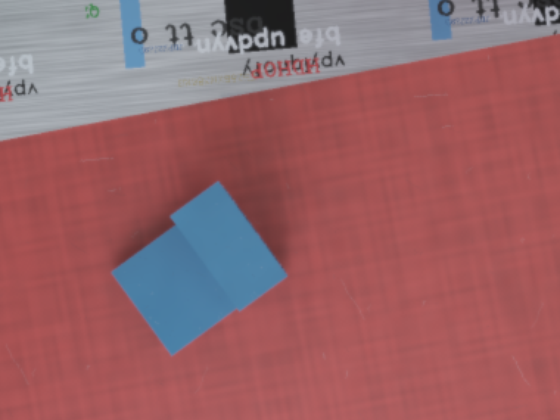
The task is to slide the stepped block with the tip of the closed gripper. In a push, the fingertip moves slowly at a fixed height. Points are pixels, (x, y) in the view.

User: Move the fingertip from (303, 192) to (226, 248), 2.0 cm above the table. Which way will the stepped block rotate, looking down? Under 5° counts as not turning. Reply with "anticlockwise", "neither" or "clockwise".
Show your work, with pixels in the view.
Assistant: In the view, it goes mostly left.
The center of mass is at (218, 256).
The push's line passes through the center of mass.
Pushing left, through the center of mass, slides it with almost no turn.
Answer: neither
